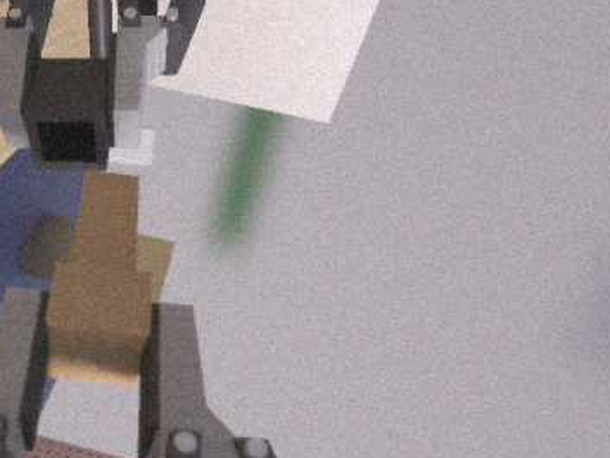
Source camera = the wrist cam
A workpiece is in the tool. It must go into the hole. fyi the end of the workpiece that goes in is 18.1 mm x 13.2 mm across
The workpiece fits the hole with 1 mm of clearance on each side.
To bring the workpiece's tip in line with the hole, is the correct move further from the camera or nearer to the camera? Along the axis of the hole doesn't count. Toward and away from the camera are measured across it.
Nearer
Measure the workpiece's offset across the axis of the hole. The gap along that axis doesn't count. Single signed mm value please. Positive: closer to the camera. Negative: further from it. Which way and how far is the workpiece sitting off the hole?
-2
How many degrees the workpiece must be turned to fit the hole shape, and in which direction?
7° counterclockwise
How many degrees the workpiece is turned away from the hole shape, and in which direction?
7° clockwise
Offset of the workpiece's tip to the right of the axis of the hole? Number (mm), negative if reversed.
17
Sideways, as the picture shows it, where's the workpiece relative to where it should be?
Too far right
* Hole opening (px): (67, 142)
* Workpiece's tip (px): (111, 189)
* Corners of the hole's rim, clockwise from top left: (35, 122), (94, 122), (97, 162), (43, 161)
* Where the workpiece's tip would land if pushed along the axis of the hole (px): (114, 157)
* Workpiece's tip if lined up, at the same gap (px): (61, 175)
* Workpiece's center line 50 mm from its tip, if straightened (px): (100, 300)
